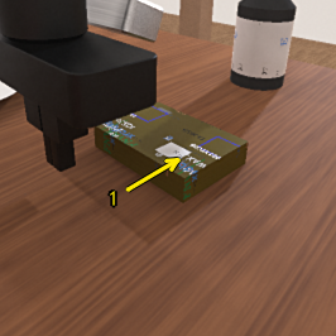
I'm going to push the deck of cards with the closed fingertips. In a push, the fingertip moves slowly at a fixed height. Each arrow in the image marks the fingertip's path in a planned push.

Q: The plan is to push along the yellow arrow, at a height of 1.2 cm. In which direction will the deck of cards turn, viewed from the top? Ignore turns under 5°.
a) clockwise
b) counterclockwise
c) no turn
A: b
